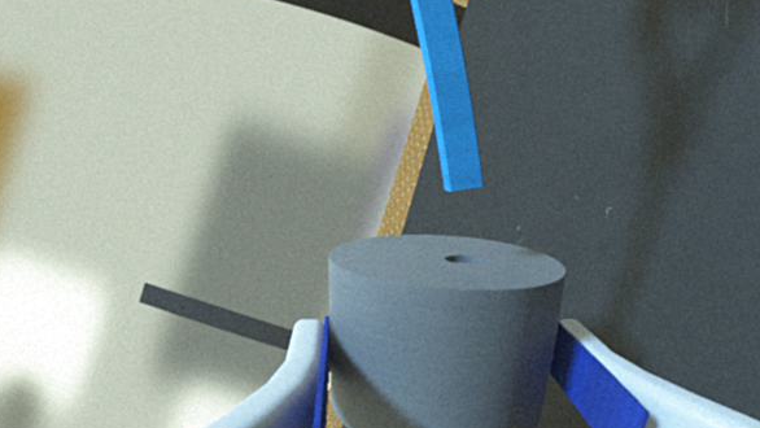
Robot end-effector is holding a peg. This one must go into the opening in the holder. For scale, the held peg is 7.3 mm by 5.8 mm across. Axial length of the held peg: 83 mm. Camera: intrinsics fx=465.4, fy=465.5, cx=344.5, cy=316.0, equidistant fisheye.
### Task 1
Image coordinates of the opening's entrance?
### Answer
(465, 259)
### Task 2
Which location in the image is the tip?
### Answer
(464, 187)
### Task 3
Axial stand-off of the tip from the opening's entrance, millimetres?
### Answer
14.0 mm
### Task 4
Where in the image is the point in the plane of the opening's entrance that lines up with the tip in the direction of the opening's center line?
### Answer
(460, 260)
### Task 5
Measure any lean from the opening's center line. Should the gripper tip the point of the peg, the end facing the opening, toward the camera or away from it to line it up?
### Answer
Toward the camera
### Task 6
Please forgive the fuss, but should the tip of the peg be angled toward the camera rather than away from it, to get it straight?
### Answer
Yes
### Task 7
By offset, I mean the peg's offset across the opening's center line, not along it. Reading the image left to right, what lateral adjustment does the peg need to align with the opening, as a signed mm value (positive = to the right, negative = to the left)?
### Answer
+1.1 mm
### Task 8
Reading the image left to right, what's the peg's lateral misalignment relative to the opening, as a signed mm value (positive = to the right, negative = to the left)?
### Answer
-1.1 mm
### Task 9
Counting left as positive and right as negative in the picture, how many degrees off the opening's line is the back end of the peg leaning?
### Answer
10°
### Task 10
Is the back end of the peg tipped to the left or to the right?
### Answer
left
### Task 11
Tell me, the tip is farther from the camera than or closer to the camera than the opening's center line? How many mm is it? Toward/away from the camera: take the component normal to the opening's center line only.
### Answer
closer, 0.7 mm
